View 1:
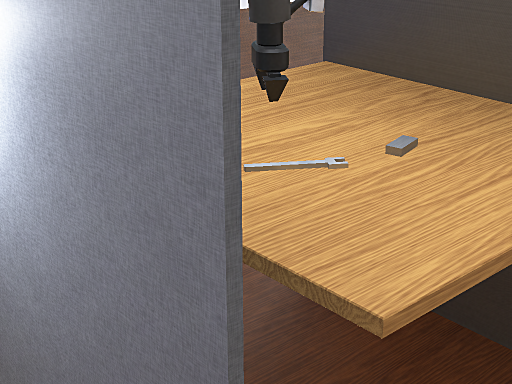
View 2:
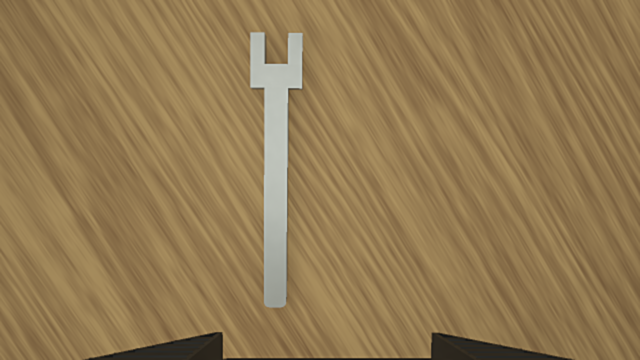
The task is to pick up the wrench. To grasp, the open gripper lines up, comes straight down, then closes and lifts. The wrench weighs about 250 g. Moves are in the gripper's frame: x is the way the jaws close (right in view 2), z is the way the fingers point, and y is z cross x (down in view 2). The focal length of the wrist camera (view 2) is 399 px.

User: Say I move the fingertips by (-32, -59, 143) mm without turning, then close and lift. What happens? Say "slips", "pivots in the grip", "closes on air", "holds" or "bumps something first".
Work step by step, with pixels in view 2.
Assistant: Open fingertips: (222, 167) and (329, 167)
Their height above the table: 5 mm
Way in: clear.
The fingers overlap it by 5 mm from their tips.
Width at the pads: 15 mm
Once gripped, the pads press on it head-on.
Weight: about 250 g
Center of mass: (276, 160), 5 mm horizontally from the middle of where it's gripped
The pads can hold that.
Answer: holds
